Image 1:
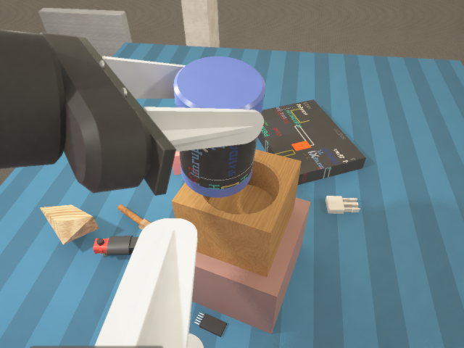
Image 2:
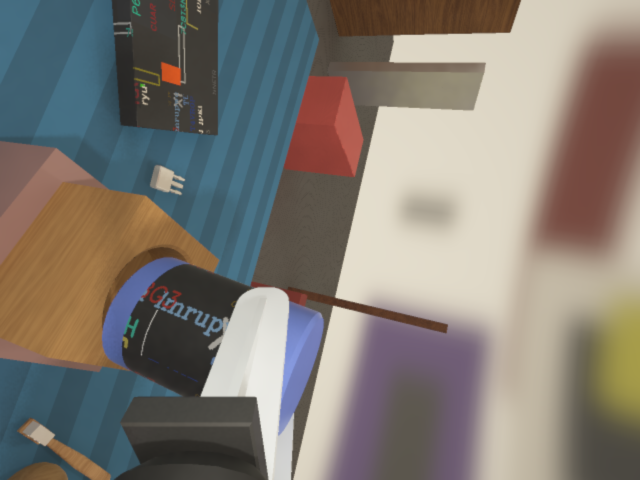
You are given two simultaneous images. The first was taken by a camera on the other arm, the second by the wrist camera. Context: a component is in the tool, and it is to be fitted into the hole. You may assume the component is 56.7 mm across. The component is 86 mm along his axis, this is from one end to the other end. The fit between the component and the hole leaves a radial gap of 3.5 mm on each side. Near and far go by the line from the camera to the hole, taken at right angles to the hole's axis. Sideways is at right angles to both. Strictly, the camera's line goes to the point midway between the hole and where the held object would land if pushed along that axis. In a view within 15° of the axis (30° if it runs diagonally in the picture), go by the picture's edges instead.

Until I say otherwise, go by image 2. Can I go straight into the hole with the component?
No. Swing the component's back end 5.3 deg up in the image and 6.6 deg toward the camera, pivoting on its leading end. Move the component 4.7 mm up in the image and 19.1 mm away from the camera. Then slide it straight in.
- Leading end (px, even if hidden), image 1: (216, 170)
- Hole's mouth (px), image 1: (241, 183)
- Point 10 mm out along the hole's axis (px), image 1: (241, 174)
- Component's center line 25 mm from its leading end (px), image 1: (217, 149)
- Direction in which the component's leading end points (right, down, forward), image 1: [-0.06, 0.62, 0.79]
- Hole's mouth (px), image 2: (157, 301)
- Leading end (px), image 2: (149, 308)
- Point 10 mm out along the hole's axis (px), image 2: (170, 305)
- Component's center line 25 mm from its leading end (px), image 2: (189, 325)
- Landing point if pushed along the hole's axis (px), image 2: (128, 302)
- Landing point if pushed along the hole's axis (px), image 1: (217, 182)
